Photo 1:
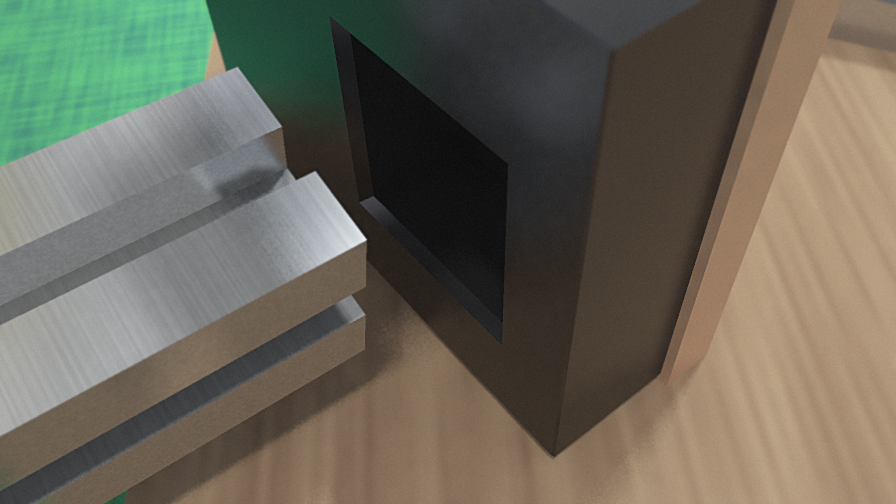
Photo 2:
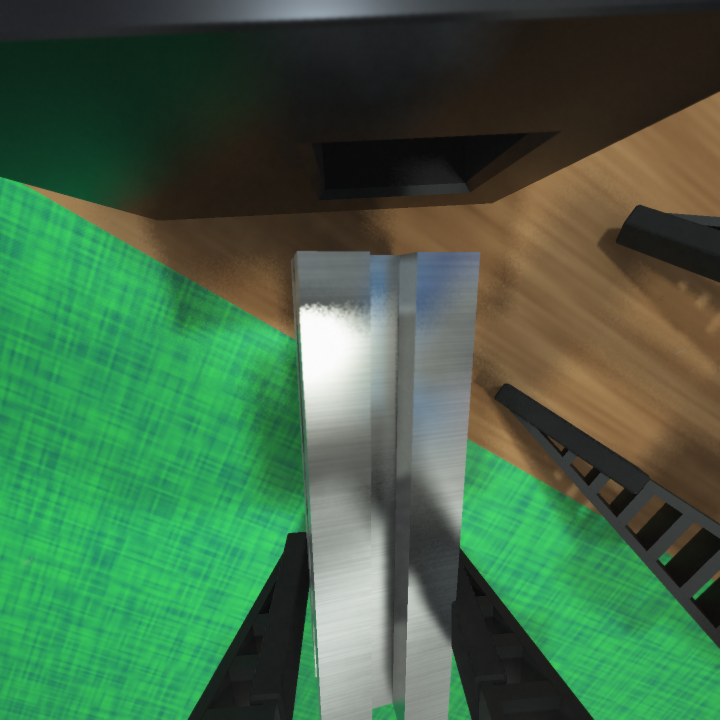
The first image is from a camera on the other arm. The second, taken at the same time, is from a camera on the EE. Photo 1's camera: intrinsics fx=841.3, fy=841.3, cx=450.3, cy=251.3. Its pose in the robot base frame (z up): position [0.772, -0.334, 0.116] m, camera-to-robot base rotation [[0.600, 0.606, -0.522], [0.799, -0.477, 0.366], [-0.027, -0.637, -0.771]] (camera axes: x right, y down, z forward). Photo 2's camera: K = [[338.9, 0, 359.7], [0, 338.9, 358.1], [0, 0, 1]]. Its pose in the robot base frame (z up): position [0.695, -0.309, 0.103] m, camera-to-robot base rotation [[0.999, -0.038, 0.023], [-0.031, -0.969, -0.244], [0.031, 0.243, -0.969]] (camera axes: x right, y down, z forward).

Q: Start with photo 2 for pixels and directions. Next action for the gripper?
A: Swing the held component's tail end 2° right, pivoting on its tip. Turn it 11° counterclockwise, as seen from its tail end. Move the held component 7.5 mm right and 1.6 mm toward the camera. Then slide it straight in.
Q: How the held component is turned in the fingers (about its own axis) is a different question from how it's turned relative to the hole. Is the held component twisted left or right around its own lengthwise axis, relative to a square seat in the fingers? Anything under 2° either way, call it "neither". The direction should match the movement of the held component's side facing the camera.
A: right
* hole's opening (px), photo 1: (418, 187)
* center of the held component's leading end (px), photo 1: (305, 217)
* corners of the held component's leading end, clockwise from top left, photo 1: (237, 67), (366, 239), (364, 349), (261, 201)
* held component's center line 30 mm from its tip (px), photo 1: (89, 327)
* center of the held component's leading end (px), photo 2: (370, 257)
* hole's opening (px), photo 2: (407, 175)
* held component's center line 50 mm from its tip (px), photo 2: (370, 480)
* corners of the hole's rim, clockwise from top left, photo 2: (309, 148), (541, 136), (464, 191), (325, 198)
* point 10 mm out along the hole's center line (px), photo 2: (408, 233)
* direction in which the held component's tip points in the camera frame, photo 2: [-0.01, -0.97, -0.24]
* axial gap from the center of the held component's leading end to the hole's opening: 13.8 mm
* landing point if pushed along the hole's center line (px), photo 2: (366, 180)
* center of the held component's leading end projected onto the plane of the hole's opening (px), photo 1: (388, 170)
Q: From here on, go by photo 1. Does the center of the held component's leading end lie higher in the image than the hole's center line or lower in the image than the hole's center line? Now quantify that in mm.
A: higher, 4.0 mm
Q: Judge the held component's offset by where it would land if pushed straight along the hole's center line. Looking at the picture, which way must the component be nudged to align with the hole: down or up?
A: Down
